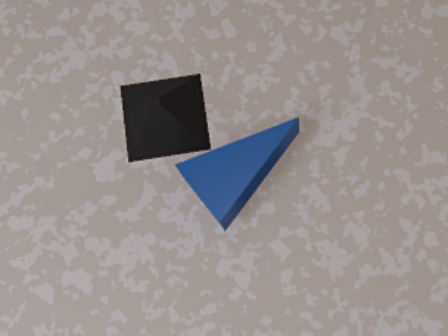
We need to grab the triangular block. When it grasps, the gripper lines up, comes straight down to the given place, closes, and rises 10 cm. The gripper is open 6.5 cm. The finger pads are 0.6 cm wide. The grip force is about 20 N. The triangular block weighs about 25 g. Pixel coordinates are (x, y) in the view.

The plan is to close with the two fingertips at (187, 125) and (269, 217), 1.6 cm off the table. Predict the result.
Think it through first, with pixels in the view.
Way in: clear.
The fingers overlap it by 0.7 cm from their tips.
Width at the pads: 2.7 cm
Once gripped, the pads press on it about 15° from head-on.
Weight: about 25 g
Center of mass: (233, 173), 0.2 cm horizontally from the middle of where it's gripped
The pads can hold that.
Answer: It's held firmly, and lifts cleanly.
